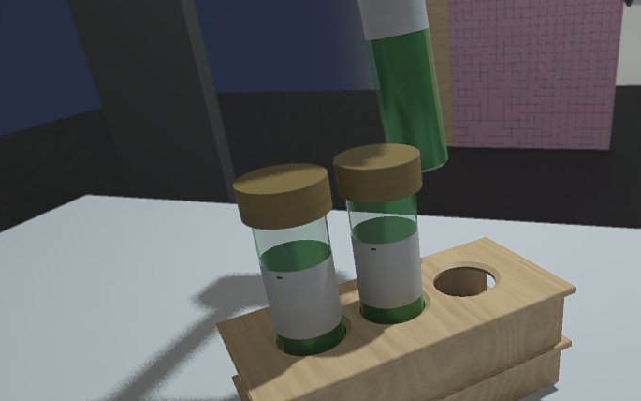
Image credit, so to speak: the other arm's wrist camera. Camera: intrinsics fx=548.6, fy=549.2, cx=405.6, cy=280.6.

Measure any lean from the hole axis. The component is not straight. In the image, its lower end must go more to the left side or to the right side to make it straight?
left
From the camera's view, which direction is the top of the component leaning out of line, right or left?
Left
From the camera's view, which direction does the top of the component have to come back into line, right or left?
Right
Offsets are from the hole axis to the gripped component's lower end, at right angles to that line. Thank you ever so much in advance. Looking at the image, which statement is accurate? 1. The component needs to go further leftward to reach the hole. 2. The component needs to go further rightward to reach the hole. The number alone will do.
2
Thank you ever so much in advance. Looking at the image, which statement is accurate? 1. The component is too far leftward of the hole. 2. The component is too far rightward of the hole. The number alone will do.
1
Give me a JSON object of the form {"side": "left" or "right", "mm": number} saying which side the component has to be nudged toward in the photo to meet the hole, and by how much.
{"side": "right", "mm": 14.9}
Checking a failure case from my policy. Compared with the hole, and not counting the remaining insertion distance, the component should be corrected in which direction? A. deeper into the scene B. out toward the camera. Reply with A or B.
B
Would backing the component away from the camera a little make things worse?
Yes
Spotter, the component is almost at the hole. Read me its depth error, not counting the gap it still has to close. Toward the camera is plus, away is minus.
-26.7 mm
